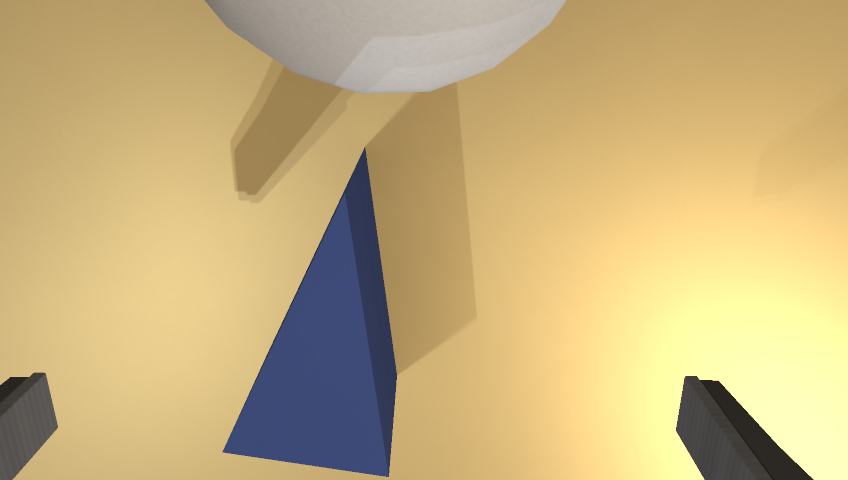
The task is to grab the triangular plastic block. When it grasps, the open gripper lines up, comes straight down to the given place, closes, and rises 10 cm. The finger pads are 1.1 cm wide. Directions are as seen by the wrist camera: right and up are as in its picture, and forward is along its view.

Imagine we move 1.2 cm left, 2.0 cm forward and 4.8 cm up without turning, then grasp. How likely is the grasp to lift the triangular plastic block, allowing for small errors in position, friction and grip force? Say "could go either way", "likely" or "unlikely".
could go either way
